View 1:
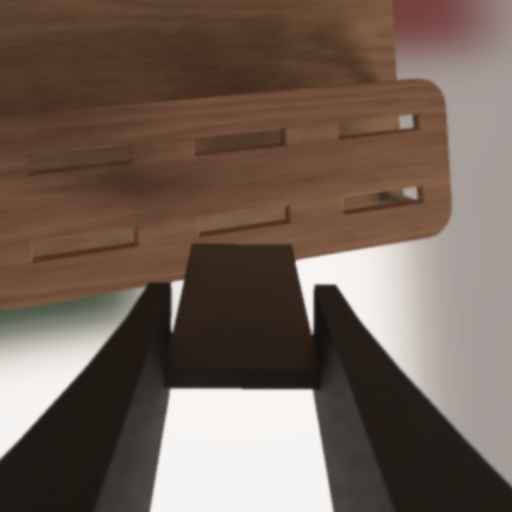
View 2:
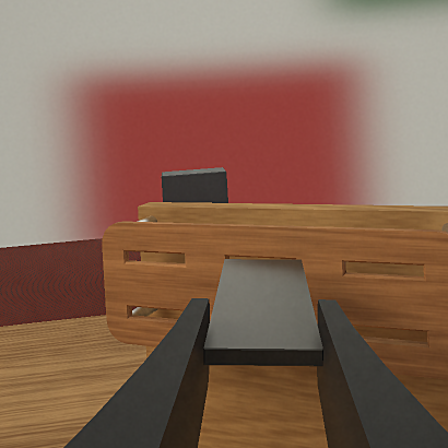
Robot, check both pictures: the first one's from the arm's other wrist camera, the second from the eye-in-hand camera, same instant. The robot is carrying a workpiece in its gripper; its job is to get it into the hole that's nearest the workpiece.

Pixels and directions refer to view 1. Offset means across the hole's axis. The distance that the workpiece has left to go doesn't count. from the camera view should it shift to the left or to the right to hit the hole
to the right

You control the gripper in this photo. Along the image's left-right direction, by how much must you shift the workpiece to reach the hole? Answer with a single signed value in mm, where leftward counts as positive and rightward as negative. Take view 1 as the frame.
-5.3 mm

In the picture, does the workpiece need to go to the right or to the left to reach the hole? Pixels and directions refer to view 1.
It needs to go to the right.

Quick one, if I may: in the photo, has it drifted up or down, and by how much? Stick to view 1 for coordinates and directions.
Down, 3.9 mm

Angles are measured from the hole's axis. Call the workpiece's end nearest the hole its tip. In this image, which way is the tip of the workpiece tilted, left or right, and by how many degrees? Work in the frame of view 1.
Right, 20.2 degrees

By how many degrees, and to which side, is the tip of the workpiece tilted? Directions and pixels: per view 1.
20.2° to the right

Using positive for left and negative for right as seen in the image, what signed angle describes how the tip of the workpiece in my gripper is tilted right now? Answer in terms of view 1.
-20.2°

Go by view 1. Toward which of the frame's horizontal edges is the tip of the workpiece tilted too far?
Toward the top edge

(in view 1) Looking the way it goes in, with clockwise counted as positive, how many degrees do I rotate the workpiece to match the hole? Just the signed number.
-3.6
